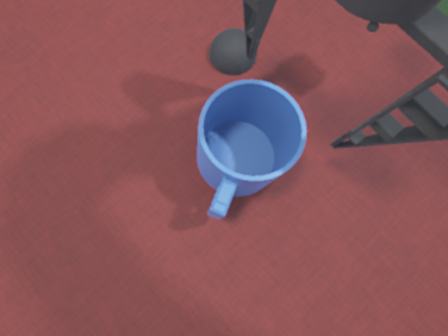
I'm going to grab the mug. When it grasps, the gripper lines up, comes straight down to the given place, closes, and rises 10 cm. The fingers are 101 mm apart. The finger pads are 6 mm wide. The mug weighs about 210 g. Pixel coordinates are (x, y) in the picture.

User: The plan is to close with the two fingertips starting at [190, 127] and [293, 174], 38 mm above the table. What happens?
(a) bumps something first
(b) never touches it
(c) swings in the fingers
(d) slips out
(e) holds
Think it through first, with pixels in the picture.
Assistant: Way in: clear.
The fingers overlap it by 43 mm from their tips.
Width at the pads: 80 mm
Once gripped, the pads press on it head-on.
Weight: about 210 g
Center of mass: [239, 152], 4 mm horizontally from the middle of where it's gripped
The pads can hold that.
Answer: e
